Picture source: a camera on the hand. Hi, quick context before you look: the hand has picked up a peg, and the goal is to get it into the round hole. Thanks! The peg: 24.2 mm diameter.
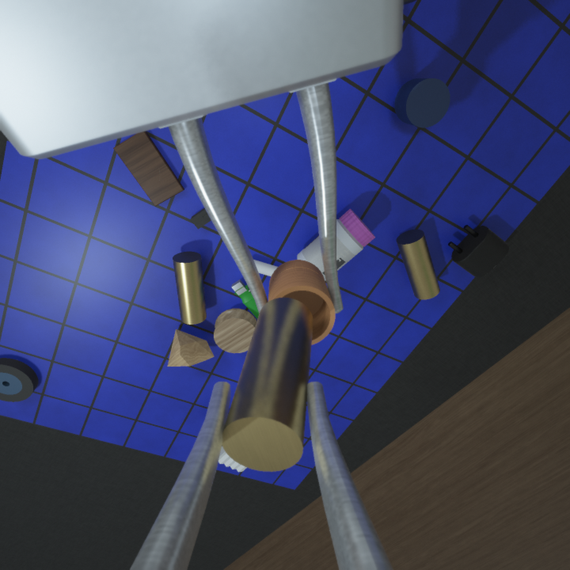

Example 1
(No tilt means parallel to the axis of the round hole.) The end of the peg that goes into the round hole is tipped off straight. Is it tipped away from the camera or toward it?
toward

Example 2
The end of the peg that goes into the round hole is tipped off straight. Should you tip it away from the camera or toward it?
away

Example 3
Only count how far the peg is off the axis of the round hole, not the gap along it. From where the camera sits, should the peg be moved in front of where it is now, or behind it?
behind

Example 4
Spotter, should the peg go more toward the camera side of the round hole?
No

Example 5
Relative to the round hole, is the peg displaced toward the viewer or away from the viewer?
Toward the viewer

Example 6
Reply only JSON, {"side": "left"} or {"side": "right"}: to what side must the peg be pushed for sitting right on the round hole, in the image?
{"side": "right"}

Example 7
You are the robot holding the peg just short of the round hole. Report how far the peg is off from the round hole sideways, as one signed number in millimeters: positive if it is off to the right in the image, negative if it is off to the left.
-7 mm

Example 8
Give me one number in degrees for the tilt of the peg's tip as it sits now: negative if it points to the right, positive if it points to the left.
-8.4°

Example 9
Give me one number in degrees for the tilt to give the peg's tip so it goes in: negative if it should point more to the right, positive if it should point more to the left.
+8.4°
